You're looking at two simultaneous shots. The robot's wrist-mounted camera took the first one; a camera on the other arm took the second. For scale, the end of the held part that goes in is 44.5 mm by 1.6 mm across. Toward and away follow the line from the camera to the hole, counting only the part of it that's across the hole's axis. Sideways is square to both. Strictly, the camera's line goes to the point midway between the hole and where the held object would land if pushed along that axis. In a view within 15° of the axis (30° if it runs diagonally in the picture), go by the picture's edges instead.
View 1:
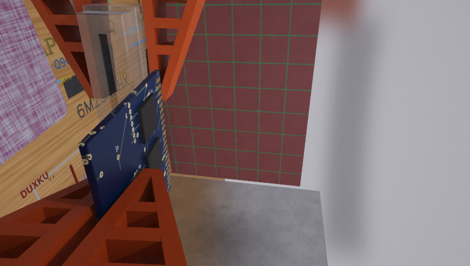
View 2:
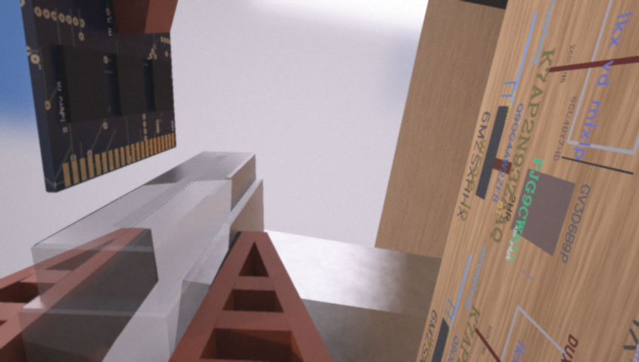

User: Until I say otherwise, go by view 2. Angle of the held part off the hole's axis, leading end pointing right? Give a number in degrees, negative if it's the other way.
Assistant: -1
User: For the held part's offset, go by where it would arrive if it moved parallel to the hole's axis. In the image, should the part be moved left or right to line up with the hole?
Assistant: Right
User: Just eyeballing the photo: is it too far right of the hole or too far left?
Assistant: It's too far left.
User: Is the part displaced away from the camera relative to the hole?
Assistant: Yes
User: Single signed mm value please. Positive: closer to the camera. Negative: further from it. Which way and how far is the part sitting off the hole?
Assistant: -15
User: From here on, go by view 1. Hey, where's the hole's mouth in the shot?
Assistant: [115, 106]
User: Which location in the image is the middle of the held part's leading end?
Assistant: [163, 133]
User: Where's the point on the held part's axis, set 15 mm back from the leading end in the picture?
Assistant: [150, 158]
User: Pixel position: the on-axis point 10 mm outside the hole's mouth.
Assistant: [101, 119]
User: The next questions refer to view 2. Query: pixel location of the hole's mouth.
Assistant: [187, 179]
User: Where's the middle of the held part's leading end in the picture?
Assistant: [129, 163]
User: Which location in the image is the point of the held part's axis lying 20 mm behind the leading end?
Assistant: [120, 61]
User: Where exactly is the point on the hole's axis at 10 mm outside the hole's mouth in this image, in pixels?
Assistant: [183, 124]
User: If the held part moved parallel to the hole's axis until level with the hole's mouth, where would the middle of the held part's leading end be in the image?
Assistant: [129, 166]
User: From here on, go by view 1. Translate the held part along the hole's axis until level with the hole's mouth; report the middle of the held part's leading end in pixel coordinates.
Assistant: [164, 133]
